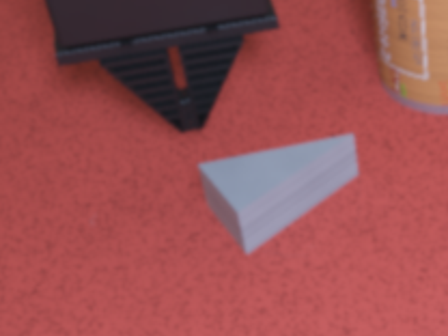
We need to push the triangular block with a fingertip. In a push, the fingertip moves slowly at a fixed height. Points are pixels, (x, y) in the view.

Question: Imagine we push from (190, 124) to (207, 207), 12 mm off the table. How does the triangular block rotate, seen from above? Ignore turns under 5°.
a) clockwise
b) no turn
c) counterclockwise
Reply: c
